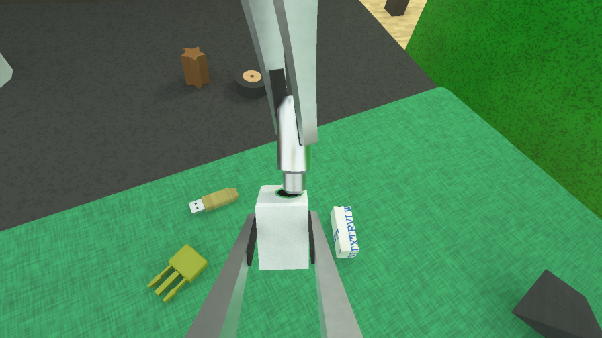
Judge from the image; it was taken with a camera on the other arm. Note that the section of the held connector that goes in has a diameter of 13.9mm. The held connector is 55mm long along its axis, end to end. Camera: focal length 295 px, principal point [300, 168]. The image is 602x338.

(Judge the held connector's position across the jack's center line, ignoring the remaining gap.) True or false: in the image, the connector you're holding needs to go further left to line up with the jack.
True

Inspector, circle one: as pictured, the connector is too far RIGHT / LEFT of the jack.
Right

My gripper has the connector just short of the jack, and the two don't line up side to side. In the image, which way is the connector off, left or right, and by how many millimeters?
Right, 3.0 mm

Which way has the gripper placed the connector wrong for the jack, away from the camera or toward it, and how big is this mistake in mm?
Toward the camera, 5.0 mm.

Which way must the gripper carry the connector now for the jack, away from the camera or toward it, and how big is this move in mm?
Away from the camera, 5.0 mm.

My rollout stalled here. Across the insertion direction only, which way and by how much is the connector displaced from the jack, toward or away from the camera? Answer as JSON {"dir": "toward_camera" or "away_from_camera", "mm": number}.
{"dir": "toward_camera", "mm": 5.0}

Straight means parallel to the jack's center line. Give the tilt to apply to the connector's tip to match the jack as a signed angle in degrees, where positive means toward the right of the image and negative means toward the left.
+2°

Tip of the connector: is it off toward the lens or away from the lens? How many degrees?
Toward the lens, 10°
